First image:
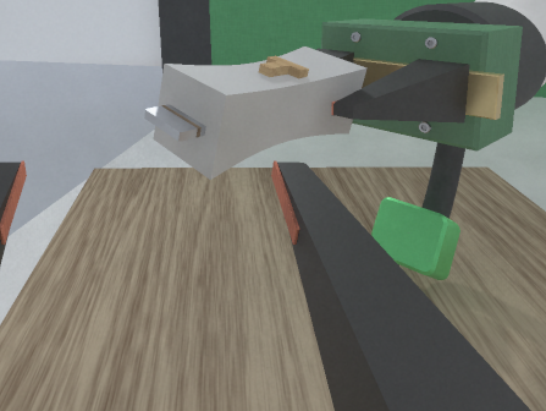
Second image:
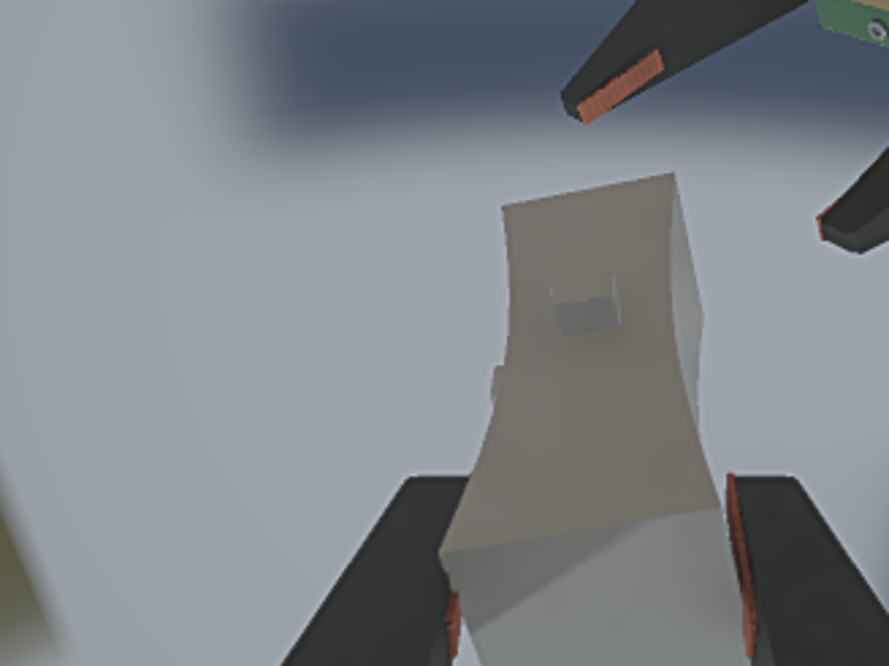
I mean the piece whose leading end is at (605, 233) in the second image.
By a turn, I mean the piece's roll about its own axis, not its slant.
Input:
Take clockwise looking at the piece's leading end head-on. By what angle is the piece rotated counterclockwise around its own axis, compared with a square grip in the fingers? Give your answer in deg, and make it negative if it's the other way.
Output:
-12
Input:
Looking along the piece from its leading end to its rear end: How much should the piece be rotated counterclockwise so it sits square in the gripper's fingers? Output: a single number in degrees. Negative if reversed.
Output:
+12
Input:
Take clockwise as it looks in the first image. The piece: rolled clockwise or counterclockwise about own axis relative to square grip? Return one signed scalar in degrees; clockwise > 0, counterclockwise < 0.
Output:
+12
